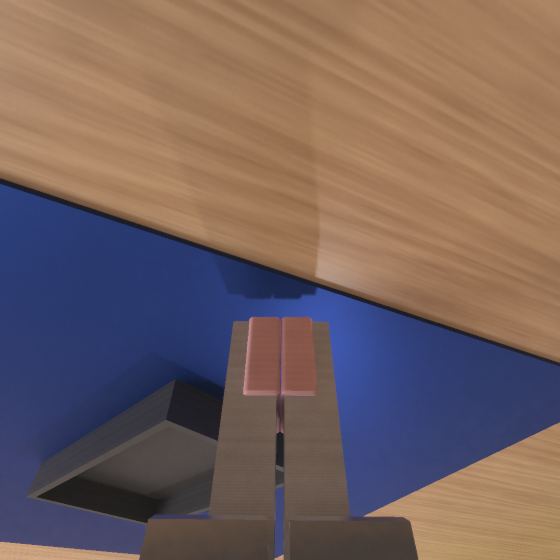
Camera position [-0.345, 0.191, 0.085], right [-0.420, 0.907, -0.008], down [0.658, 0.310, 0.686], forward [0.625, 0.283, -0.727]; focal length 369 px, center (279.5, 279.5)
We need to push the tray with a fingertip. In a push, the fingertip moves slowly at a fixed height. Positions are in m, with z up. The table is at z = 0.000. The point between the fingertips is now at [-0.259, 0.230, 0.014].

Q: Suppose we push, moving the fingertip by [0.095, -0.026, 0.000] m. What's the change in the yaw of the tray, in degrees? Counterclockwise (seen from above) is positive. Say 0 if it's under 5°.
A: 16
